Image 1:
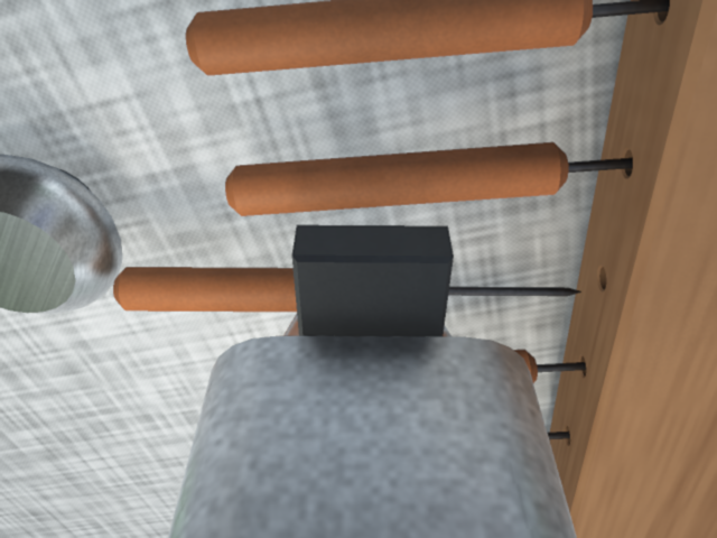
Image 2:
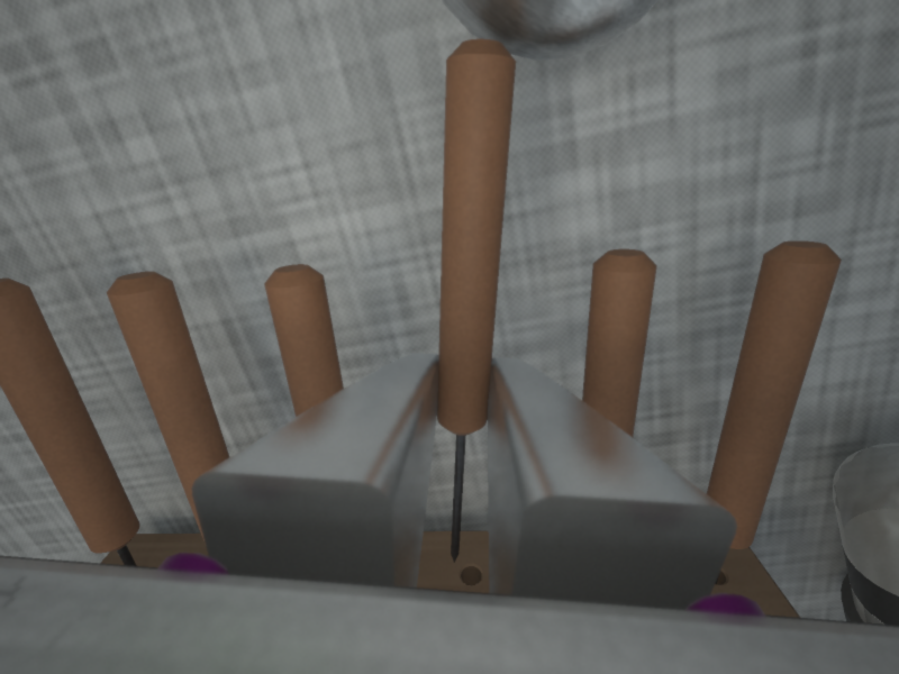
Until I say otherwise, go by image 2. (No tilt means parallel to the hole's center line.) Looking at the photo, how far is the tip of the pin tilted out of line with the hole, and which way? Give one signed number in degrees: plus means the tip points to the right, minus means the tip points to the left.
-5°
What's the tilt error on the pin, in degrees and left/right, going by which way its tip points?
5° left
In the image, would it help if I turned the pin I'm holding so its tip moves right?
Yes
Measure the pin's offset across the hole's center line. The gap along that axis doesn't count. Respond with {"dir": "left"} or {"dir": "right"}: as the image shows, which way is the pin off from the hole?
{"dir": "left"}
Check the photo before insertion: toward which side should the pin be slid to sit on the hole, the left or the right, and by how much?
The right, 3.7 mm
